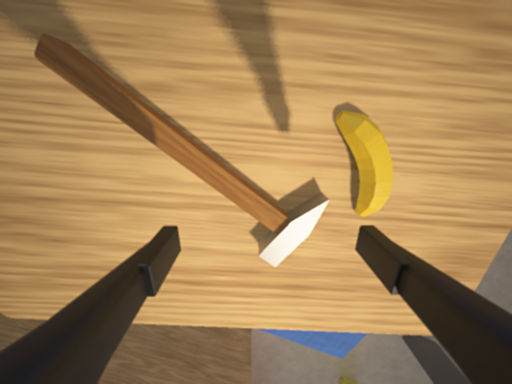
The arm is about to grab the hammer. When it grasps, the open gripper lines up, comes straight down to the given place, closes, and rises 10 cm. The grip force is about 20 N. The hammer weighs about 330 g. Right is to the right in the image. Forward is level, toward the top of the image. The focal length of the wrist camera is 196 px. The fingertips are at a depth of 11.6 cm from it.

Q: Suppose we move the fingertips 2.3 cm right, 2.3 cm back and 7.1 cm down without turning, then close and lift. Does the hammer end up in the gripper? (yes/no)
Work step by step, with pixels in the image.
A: Open fingertips: (232, 217) and (339, 217)
Their height above the table: 1.8 cm
Way in: clear.
The fingers overlap it by 0.5 cm from their tips.
Width at the pads: 2.8 cm
Once gripped, the pads press on it about 15° from head-on.
Weight: about 330 g
Center of mass: (274, 221), 3.0 cm horizontally from the middle of where it's gripped
The pads can hold that.
Answer: yes

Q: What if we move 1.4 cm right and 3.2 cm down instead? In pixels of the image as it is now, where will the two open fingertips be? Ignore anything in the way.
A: (213, 214) and (353, 214)

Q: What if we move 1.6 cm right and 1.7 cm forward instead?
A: (205, 212) and (390, 212)

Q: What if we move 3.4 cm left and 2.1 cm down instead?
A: (141, 221) and (293, 221)

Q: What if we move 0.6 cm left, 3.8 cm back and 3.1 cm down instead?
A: (191, 257) and (321, 257)

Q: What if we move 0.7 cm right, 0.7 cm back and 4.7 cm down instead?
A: (209, 214) and (335, 214)

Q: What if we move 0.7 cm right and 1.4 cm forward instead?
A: (189, 216) and (372, 216)

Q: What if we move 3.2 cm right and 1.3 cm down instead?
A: (236, 227) and (395, 226)

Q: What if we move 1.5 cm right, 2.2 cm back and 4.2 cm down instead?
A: (219, 233) and (344, 232)
